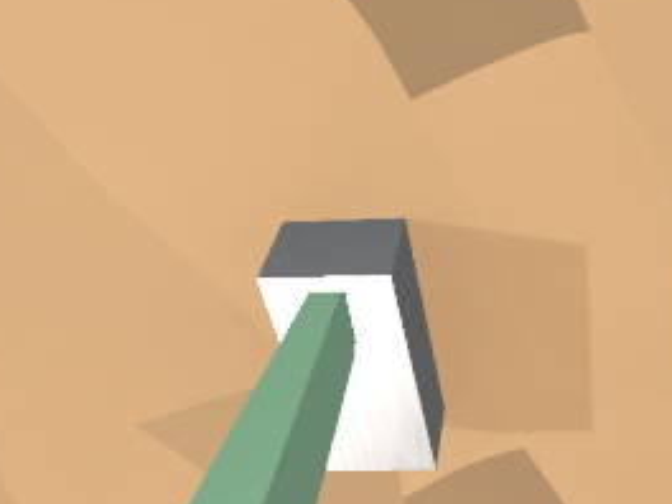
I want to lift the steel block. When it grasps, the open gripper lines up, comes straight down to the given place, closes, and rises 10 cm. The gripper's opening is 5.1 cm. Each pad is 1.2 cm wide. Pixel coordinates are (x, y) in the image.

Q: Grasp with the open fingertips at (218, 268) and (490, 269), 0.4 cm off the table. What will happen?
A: It's held firmly, and lifts cleanly.
